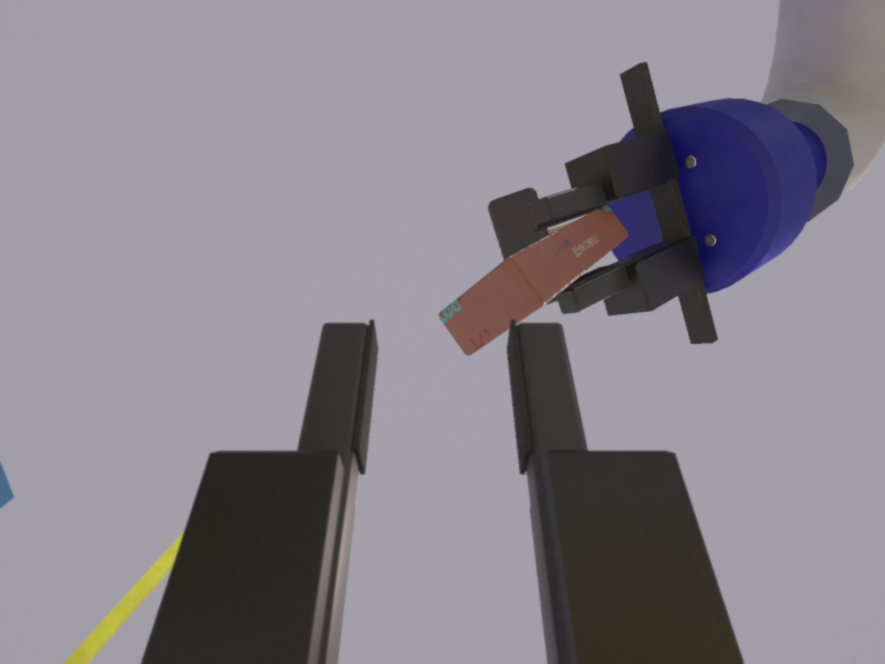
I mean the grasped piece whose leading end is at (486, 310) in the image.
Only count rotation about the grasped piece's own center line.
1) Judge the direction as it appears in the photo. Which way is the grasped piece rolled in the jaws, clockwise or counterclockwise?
counterclockwise
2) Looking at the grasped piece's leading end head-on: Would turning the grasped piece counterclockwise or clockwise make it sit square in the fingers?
clockwise
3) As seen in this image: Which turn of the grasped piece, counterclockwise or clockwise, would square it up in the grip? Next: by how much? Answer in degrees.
20° clockwise
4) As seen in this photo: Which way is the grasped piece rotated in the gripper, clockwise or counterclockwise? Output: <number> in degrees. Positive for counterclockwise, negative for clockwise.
20
